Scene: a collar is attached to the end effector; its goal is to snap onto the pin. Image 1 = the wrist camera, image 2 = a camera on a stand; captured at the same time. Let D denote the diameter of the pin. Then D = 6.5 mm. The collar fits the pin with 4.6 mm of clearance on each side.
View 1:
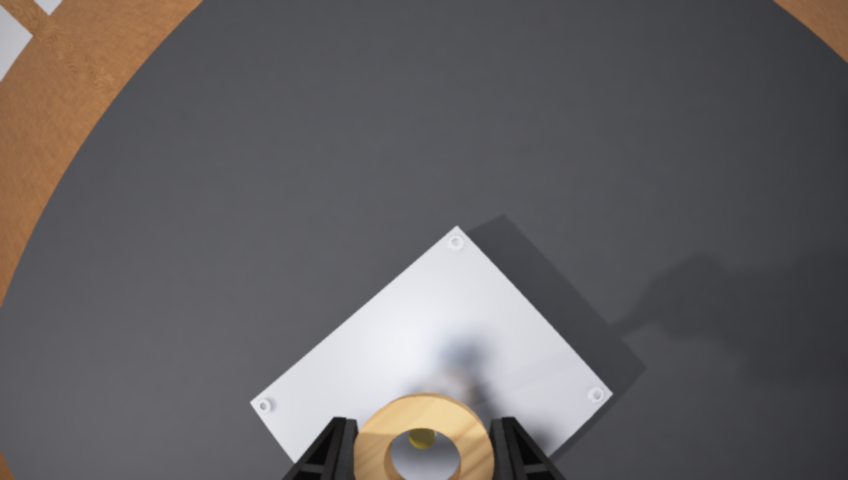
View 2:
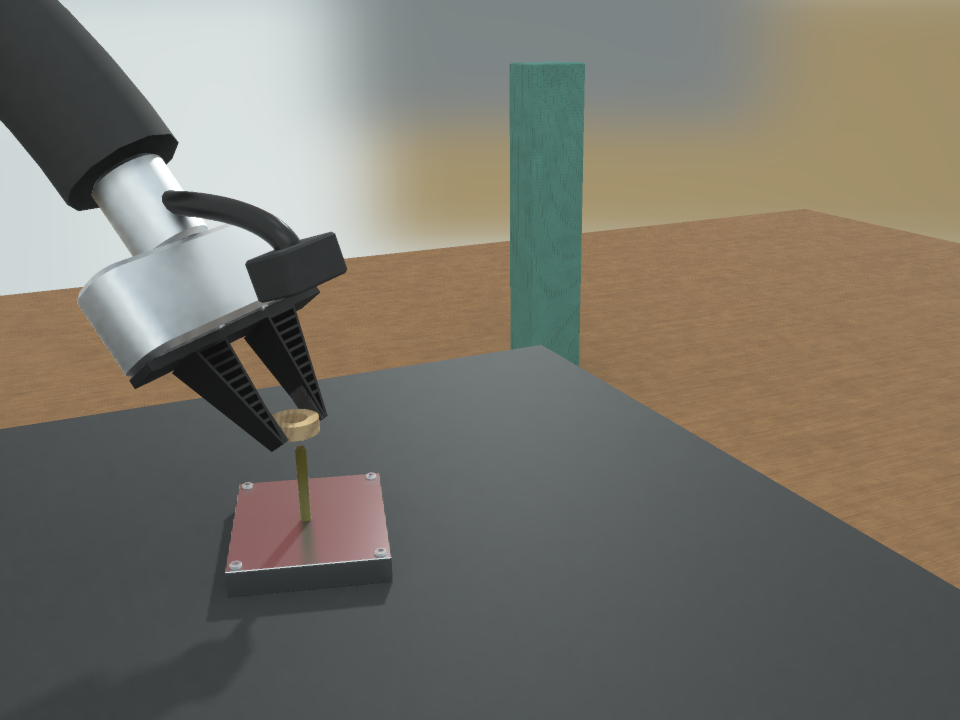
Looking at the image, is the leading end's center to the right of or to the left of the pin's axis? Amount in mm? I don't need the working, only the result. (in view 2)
2.4 mm left
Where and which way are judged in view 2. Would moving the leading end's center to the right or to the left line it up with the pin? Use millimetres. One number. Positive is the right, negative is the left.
2.4
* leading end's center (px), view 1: [425, 453]
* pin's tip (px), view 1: [421, 437]
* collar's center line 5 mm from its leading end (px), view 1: [423, 459]
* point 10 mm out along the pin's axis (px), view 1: [417, 446]
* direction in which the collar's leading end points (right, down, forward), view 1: [0.08, 0.28, 0.96]
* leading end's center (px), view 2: [294, 432]
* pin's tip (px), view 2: [300, 447]
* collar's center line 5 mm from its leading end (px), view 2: [294, 424]
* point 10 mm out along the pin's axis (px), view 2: [299, 431]
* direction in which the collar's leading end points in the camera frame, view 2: [0.02, 0.95, 0.32]
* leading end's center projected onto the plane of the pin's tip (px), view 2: [296, 447]
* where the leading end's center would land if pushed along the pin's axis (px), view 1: [429, 443]
